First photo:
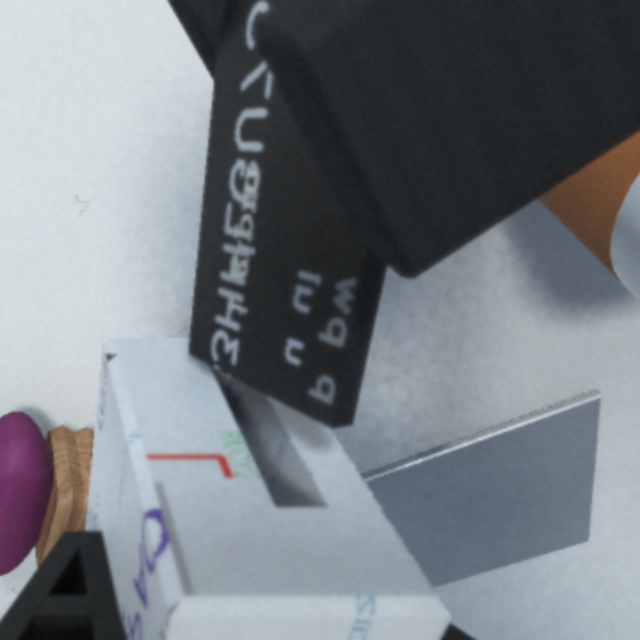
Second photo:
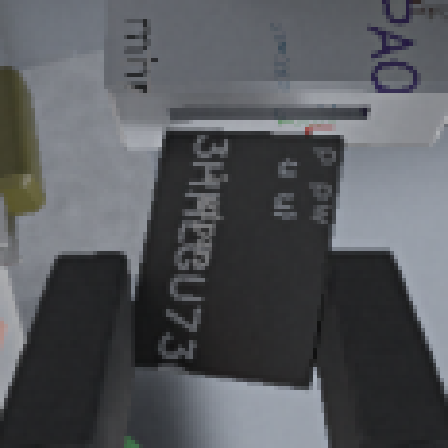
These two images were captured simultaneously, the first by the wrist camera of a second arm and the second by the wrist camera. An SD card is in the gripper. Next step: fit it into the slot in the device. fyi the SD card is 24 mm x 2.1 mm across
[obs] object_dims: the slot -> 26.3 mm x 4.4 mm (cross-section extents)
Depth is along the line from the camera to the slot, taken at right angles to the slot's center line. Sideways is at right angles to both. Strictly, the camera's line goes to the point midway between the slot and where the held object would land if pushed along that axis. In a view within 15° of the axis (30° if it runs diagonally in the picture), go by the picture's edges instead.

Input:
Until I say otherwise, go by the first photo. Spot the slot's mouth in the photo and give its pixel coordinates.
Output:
(259, 425)
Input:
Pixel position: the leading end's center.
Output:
(259, 386)
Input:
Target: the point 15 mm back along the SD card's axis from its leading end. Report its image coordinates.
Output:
(283, 215)
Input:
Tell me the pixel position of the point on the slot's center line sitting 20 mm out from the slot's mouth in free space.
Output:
(316, 203)
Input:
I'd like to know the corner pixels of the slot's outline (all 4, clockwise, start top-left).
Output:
(207, 363), (248, 363), (328, 507), (275, 507)
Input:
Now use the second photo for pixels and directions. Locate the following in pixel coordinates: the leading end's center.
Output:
(253, 133)
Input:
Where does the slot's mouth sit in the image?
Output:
(269, 112)
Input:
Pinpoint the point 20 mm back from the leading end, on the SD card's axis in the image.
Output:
(229, 283)
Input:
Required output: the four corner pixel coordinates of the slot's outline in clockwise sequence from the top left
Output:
(167, 107), (371, 105), (367, 119), (170, 121)
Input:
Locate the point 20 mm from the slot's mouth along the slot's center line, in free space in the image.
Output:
(275, 260)
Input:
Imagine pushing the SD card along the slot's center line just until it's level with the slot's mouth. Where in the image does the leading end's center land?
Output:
(252, 113)
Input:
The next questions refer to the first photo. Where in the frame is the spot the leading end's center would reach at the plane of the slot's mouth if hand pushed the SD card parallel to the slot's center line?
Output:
(252, 413)
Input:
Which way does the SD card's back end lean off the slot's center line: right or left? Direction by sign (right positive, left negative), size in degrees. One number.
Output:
-5.3
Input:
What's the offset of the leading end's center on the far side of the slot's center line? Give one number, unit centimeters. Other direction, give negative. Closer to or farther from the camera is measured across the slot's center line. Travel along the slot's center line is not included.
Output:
+0.20
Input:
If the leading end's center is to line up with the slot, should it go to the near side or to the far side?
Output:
Near side
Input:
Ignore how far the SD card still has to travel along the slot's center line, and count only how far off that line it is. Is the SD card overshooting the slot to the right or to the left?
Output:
left
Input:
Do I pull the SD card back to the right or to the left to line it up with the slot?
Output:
right
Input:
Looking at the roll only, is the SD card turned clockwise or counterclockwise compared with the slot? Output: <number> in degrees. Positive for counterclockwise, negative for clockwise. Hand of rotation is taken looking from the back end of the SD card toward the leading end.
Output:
+16.5
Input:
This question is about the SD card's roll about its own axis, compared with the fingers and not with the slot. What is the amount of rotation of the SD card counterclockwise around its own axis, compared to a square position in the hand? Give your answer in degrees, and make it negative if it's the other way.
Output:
+16.7
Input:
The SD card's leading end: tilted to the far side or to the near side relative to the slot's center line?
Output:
Near side
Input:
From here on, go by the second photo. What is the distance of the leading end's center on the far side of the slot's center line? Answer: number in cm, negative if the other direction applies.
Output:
0.00
